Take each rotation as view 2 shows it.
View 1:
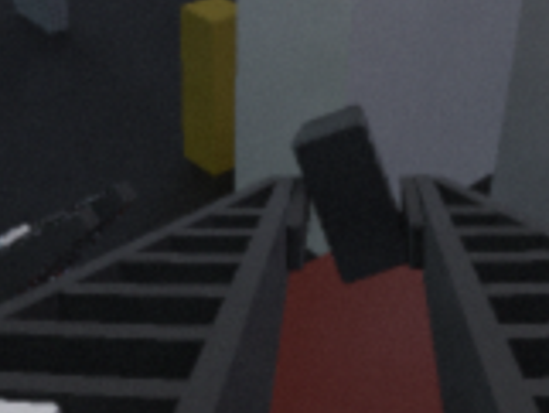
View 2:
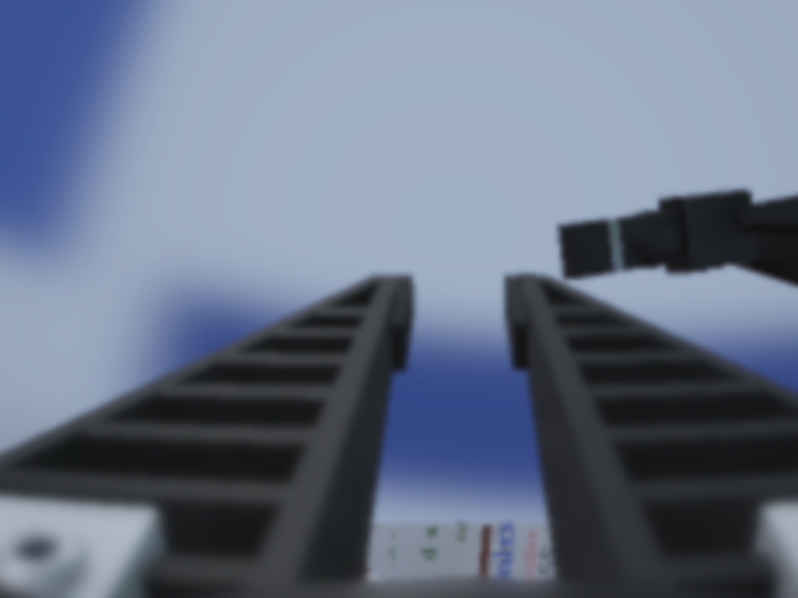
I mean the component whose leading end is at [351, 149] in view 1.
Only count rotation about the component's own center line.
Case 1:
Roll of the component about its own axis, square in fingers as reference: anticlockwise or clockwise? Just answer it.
clockwise
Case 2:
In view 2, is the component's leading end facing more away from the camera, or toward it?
toward
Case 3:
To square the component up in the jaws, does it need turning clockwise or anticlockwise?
anticlockwise
